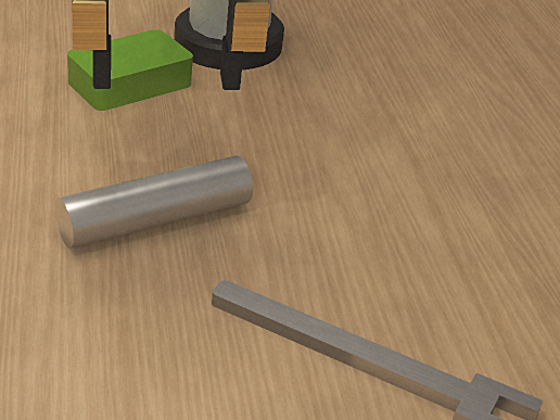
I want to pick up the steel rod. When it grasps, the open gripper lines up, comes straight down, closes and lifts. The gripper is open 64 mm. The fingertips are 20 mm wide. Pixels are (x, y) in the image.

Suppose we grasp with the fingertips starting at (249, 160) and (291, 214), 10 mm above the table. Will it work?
No.
